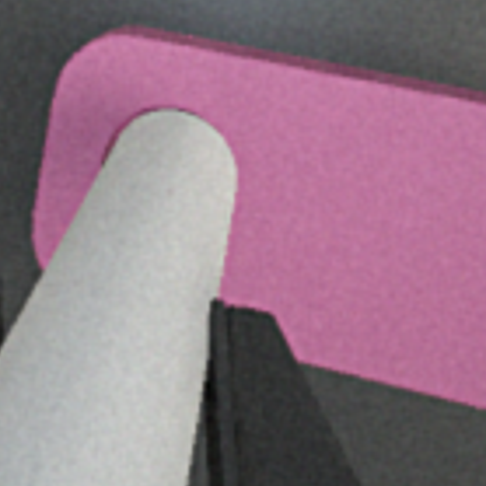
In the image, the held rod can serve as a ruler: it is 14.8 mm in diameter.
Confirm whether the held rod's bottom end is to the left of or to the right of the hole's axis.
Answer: right
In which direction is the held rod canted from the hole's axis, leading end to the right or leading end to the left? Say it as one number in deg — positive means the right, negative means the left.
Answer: +6
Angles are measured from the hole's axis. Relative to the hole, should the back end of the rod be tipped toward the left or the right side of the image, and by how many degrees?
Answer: Toward the right side, 6 degrees
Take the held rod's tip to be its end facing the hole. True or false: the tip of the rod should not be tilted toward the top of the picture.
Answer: True
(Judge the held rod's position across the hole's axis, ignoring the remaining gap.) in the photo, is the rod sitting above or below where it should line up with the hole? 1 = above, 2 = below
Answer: 1
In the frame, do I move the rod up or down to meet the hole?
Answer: down
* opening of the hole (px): [167, 174]
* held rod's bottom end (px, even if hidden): [175, 165]
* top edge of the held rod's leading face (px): [173, 121]
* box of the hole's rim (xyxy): [101, 106, 234, 244]
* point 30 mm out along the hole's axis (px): [150, 256]
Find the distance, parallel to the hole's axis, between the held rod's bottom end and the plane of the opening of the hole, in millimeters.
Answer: Unclear when looking along the axis: roughly 2 to 15 mm. A look from the side would help.
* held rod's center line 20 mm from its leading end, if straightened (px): [166, 214]
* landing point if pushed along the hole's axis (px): [176, 156]
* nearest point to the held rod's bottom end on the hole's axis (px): [165, 184]
